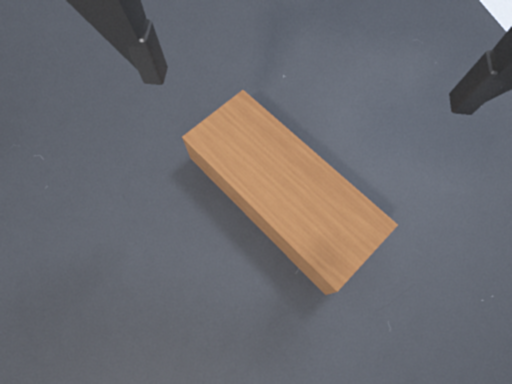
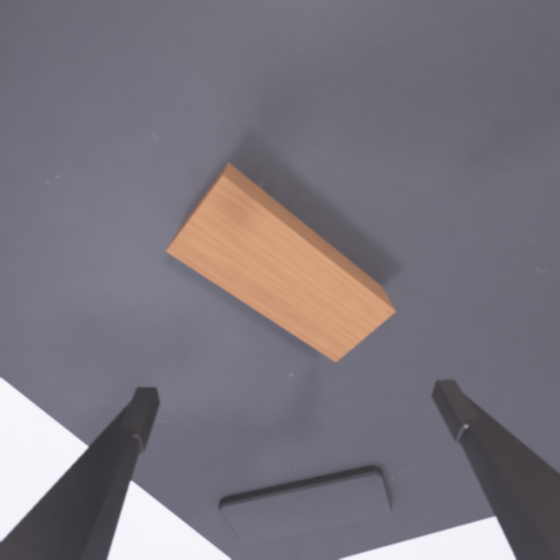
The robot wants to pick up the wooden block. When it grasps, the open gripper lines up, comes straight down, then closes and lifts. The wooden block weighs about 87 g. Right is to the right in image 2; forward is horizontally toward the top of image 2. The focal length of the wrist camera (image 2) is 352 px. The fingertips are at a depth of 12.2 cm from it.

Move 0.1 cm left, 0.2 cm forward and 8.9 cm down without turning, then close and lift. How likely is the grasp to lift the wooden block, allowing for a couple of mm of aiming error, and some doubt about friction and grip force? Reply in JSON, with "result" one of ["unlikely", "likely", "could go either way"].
{"result": "could go either way"}
